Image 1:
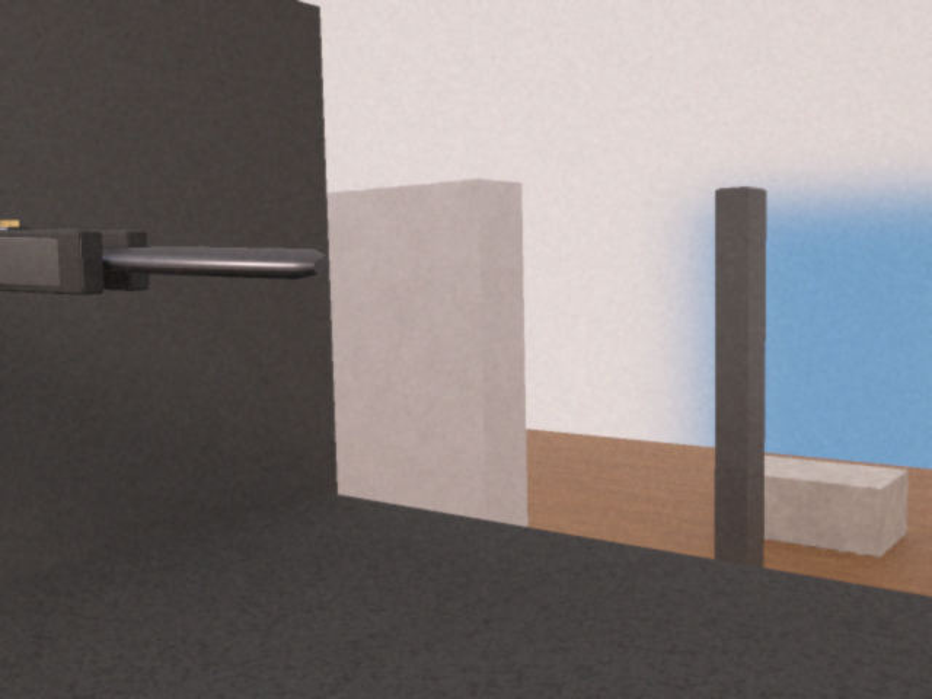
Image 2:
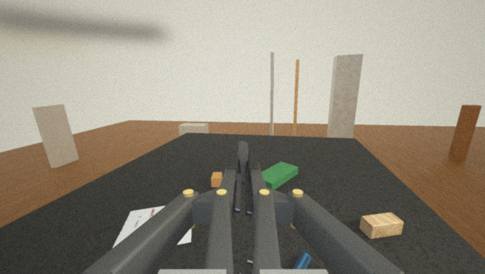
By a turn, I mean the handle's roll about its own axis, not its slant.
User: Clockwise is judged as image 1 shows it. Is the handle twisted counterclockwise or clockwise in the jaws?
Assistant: counterclockwise
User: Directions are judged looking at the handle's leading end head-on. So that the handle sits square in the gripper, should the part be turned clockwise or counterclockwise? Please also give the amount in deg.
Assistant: clockwise, 15°
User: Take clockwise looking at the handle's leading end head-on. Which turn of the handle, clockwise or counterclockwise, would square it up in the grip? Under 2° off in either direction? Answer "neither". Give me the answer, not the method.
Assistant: clockwise
